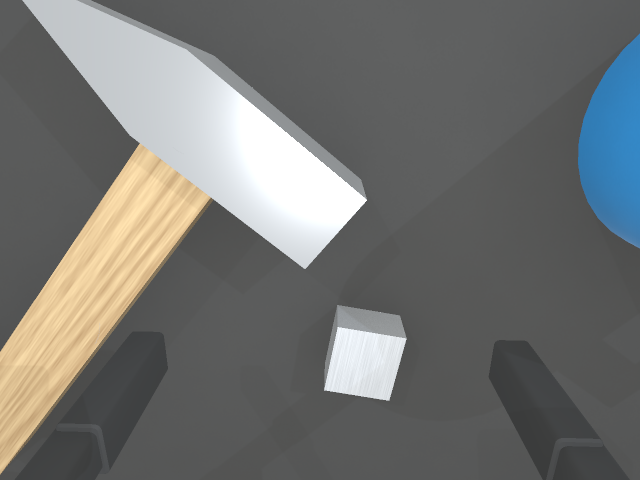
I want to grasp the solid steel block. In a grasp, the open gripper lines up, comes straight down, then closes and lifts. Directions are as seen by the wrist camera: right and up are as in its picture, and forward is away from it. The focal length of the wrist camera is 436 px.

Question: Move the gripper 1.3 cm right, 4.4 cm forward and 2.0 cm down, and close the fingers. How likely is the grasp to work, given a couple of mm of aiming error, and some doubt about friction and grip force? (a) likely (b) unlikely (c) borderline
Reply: c

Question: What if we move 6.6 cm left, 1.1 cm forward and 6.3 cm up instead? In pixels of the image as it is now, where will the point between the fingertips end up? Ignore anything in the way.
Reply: [105, 136]

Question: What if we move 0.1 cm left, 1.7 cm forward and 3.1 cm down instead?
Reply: [321, 438]

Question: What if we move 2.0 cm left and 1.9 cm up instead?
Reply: [253, 284]

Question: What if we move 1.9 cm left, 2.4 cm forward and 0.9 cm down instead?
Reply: [268, 362]

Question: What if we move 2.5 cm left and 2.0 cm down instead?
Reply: [237, 429]

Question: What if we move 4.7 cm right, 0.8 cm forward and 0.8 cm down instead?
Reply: [486, 377]

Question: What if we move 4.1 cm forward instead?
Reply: [325, 325]

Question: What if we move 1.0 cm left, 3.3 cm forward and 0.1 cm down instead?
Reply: [297, 334]
